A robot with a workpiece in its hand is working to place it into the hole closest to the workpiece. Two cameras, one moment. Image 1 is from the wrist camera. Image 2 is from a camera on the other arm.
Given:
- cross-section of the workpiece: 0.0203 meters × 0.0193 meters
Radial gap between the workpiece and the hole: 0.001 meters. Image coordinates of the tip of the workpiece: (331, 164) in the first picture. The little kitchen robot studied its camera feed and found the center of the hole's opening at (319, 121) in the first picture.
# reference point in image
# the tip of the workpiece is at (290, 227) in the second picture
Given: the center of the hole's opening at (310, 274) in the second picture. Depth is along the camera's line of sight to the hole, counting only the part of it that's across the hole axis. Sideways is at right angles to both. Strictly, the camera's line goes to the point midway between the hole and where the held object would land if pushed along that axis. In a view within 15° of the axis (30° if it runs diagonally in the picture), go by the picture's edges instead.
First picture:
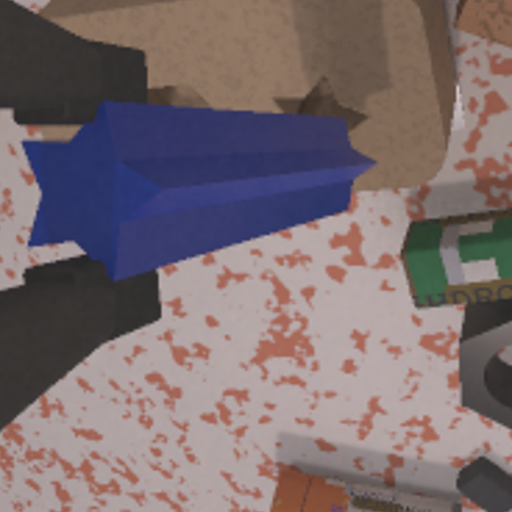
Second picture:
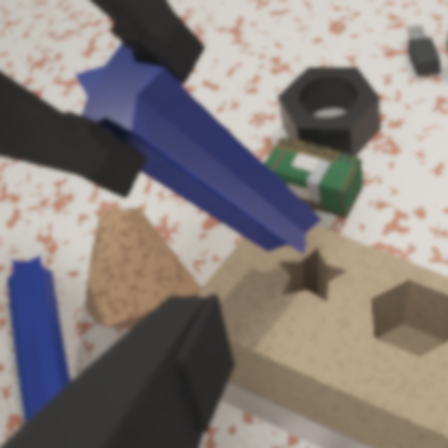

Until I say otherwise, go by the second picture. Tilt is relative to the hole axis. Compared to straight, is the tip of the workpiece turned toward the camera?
No
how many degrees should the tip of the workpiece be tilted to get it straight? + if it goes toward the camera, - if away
+29°
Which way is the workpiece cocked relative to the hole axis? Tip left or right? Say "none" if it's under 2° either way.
right
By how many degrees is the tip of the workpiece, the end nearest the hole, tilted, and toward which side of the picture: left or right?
17° to the right
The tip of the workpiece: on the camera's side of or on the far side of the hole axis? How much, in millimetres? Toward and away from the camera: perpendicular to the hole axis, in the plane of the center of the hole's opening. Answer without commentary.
far side, 3.7 mm
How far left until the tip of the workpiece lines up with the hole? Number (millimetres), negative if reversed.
-5.9
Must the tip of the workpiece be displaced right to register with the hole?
yes
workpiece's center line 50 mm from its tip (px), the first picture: (251, 173)
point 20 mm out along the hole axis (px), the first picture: (300, 169)
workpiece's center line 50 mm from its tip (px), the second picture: (228, 178)
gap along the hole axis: 18.9 mm
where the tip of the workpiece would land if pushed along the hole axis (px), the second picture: (292, 266)
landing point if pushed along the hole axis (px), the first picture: (347, 119)
